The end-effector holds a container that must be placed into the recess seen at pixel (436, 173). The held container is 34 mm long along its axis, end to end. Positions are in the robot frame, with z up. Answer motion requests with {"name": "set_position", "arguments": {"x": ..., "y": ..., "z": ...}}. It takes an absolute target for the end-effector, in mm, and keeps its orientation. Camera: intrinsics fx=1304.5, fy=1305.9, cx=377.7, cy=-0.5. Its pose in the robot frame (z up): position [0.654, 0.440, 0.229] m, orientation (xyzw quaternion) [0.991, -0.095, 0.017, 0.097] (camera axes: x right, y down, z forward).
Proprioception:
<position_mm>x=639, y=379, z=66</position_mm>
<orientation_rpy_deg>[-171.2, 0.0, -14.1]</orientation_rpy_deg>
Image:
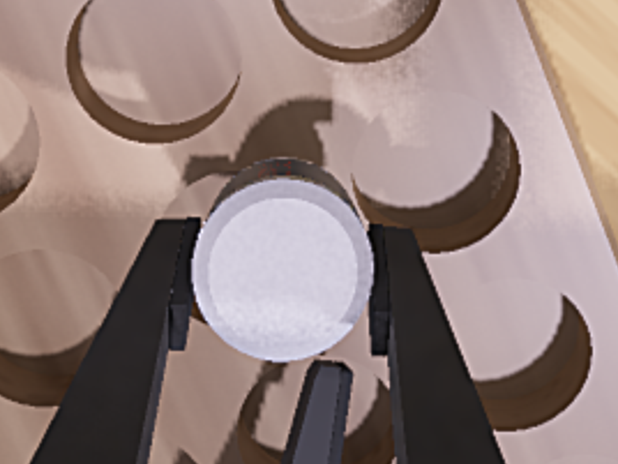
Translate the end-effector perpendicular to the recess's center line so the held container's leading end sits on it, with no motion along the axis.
{"name": "set_position", "arguments": {"x": 663, "y": 379, "z": 66}}

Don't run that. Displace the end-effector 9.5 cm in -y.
{"name": "set_position", "arguments": {"x": 639, "y": 284, "z": 66}}
